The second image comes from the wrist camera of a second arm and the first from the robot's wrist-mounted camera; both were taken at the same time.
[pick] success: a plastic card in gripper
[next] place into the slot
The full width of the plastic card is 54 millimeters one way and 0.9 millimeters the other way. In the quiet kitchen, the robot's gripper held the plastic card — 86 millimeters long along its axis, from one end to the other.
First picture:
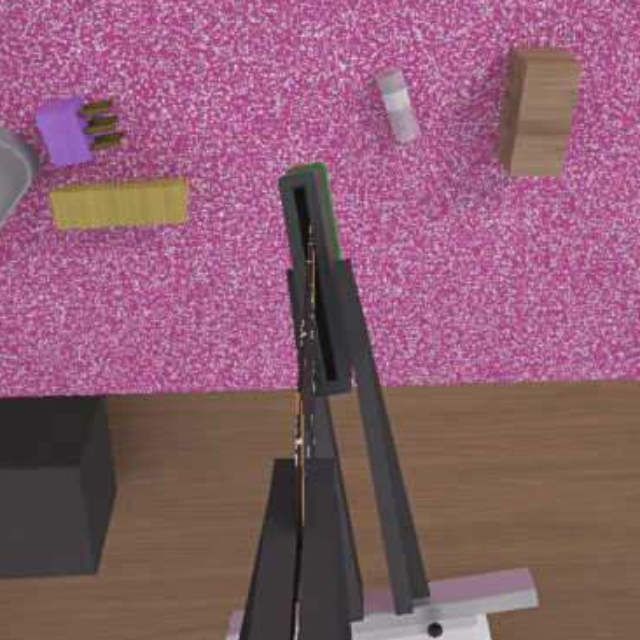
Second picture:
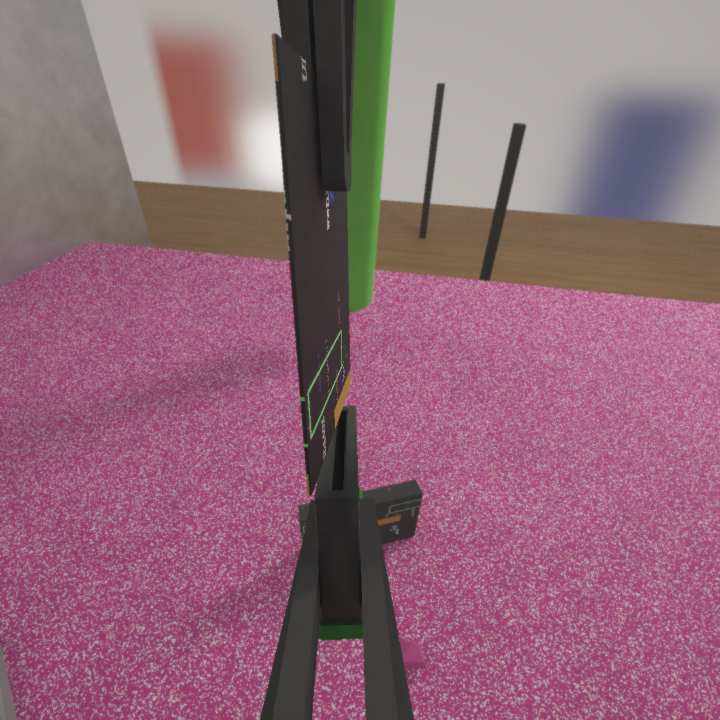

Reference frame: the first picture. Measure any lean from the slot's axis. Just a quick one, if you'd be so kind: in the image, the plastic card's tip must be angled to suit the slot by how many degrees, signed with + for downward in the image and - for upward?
+11°

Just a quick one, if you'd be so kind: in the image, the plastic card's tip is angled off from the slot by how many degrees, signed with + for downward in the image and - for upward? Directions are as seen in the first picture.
-11°

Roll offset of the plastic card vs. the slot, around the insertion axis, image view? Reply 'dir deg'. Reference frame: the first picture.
cw 10

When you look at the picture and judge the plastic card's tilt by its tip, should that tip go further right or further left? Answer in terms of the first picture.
The tip should go further right.

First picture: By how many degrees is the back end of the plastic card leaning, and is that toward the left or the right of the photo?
3°, toward the right.

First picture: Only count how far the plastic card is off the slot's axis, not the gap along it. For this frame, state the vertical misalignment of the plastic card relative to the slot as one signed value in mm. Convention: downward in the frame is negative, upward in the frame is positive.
-7.8 mm
